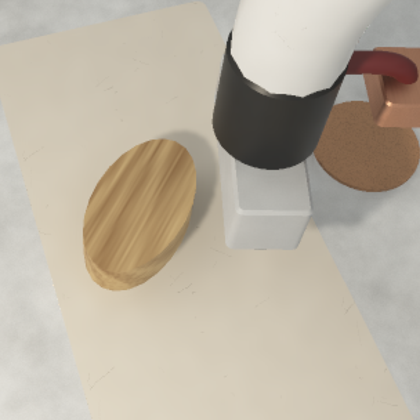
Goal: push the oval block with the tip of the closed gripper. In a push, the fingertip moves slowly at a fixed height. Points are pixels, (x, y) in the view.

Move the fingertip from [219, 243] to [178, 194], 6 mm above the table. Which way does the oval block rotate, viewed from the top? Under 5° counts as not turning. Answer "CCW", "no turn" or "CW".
CCW
